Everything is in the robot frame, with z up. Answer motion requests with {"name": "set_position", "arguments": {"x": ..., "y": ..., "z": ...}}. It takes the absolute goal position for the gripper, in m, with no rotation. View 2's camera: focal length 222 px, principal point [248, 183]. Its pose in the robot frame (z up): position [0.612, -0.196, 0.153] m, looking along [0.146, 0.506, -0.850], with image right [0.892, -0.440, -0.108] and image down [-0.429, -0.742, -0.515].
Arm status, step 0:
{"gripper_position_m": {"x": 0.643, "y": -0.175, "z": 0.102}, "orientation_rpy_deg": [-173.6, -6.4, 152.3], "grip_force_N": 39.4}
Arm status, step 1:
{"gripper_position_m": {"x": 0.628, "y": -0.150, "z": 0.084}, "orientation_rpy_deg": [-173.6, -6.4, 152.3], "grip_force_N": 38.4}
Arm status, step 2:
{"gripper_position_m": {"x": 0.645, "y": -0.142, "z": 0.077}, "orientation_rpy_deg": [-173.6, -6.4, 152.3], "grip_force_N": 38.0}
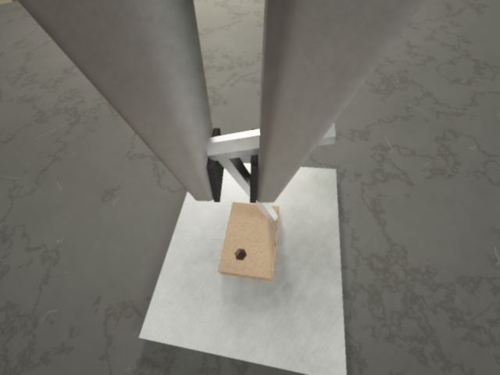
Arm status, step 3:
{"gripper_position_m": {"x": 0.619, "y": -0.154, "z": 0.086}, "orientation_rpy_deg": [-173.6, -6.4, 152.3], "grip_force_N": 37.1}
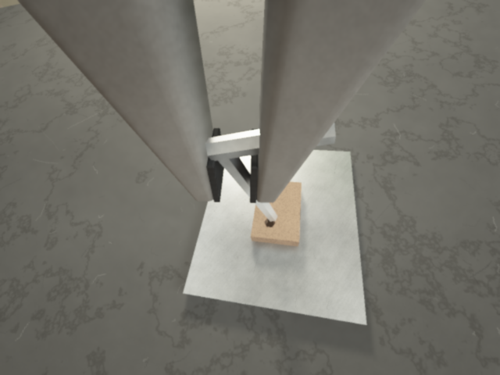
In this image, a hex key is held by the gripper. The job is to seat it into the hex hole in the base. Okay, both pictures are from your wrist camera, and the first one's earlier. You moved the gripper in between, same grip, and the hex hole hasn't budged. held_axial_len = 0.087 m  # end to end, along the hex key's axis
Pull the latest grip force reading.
37.1 N
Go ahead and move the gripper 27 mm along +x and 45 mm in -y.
{"name": "set_position", "arguments": {"x": 0.646, "y": -0.199, "z": 0.086}}
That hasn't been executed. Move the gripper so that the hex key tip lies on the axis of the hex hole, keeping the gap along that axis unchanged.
{"name": "set_position", "arguments": {"x": 0.617, "y": -0.153, "z": 0.086}}
